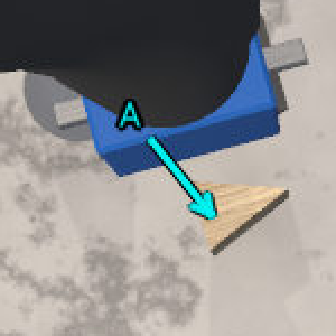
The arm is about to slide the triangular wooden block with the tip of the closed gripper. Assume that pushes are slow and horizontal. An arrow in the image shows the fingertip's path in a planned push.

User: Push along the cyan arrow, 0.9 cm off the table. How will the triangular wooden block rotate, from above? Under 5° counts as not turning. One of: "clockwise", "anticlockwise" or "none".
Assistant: anticlockwise
